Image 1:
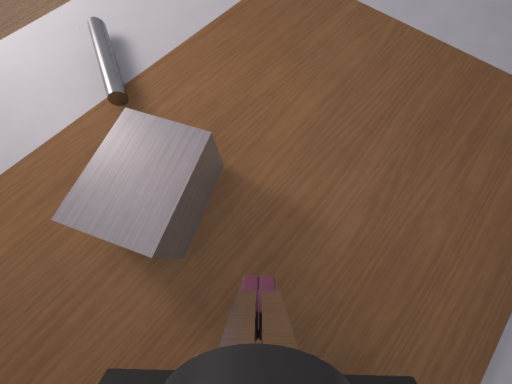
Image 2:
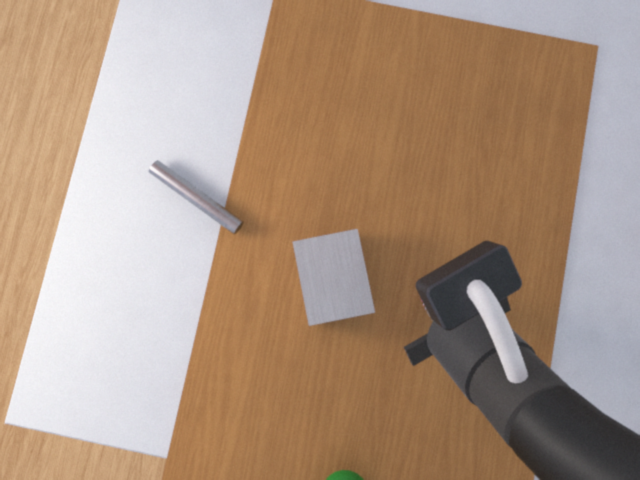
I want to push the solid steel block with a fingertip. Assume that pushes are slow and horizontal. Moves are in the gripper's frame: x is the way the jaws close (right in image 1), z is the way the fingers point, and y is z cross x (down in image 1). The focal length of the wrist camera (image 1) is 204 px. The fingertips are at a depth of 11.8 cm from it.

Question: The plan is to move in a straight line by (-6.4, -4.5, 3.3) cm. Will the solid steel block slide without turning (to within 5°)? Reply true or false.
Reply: true
